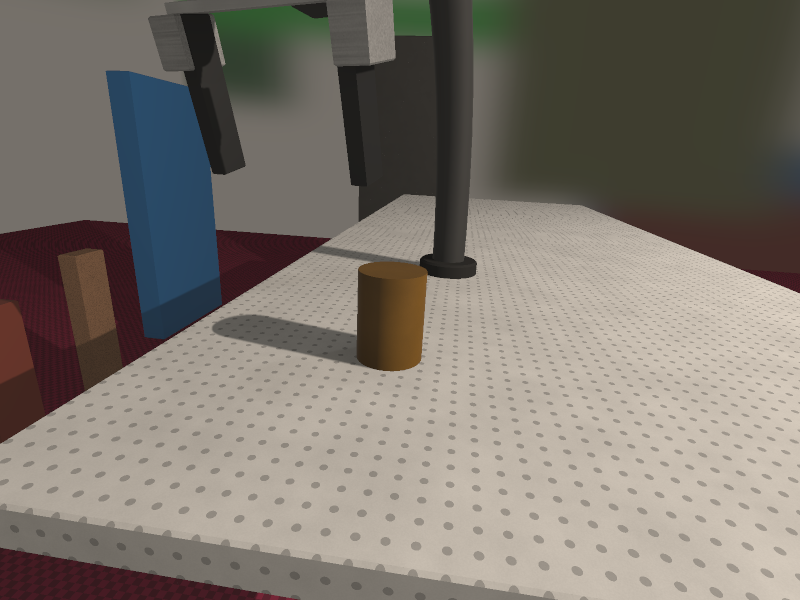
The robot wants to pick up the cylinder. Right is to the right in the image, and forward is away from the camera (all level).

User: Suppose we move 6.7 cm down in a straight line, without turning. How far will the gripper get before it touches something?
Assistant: All the way
